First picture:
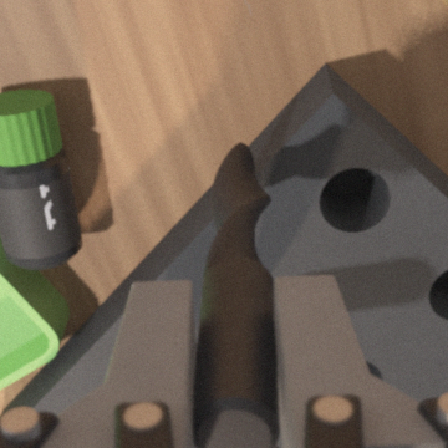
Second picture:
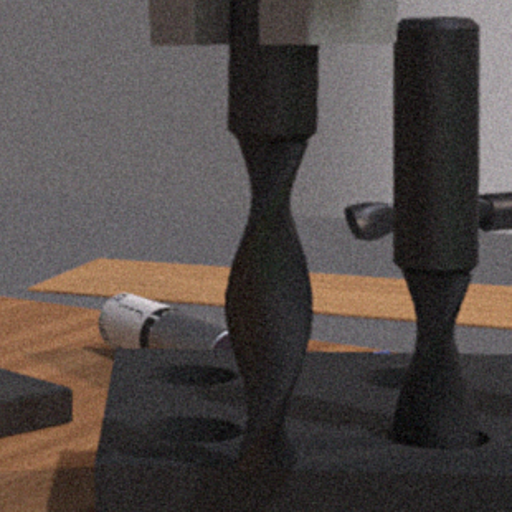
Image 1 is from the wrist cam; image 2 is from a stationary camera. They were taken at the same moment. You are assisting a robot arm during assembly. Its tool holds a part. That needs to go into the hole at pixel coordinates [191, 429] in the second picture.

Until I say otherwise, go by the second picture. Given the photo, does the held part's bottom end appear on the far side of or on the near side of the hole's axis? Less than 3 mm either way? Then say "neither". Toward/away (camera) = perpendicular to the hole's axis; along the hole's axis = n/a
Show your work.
The second picture: leading end at (265,464), hole at (191,429)
The first picture: leading end at (242,168), hole at (354,201)
Let g be the gap along the axis, d the offset away from the second picture's camera, and s the offset to the right in the second picture
s ≈ 11.1 mm
In the second picture it looks -4.9 mm out along the axis: 0.97 g + 0.26 d = -4.9
In the first picture it looks -13.3 mm out along the axis: 0.44 g + 0.77 d + 0.47 s = -13.3
Solving: g = 1.6 mm, d = -25.0 mm
Answer: near side
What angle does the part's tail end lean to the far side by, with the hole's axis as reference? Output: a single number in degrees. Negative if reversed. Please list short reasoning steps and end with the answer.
If it were straight, the part would be seen about 74° from end-on
It's seen about 75° from end-on
Its tail end leans 75 - 74 = 1° to the far side, so its leading end points to the near side
Answer: +1
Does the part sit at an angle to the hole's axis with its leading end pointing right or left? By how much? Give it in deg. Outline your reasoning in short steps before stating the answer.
Leading end at (265,464)
50 mm back along its center line: (272,129)
If it were straight, that would be at (263,130)
The difference has a component of 8.8 px right
At about 7.04 px/mm, that's 8.8 / 7.04 = 1.2 mm
Its tail end leans asin(1.2 / 50) = 1° that way, so its leading end points left
Answer: left, 1°
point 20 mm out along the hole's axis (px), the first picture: (364,241)
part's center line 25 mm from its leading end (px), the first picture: (240,221)
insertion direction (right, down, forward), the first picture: [0.03, -0.55, 0.83]
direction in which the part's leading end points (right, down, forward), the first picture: [0.03, -0.58, 0.81]
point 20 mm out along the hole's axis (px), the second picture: (190,308)
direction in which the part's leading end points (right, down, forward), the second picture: [0.00, 1.00, 0.08]
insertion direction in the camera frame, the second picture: [0.03, 1.00, 0.09]
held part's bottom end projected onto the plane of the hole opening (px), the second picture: (265,476)
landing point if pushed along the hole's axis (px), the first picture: (242,165)
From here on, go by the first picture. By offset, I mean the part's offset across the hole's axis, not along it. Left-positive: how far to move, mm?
-24.7 mm
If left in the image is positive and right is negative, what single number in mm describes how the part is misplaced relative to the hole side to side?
+24.7 mm
